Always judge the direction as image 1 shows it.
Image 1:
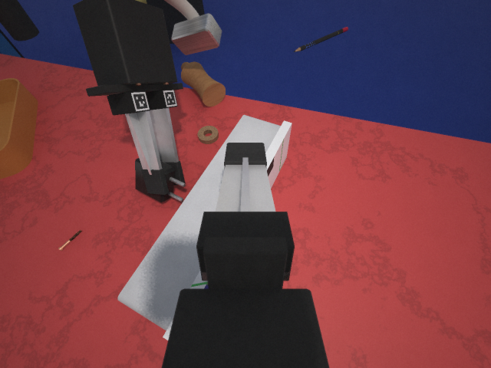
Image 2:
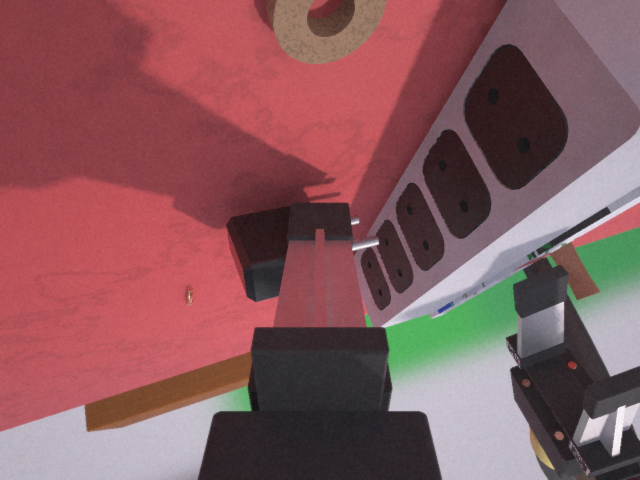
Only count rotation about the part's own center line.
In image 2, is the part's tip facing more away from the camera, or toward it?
away
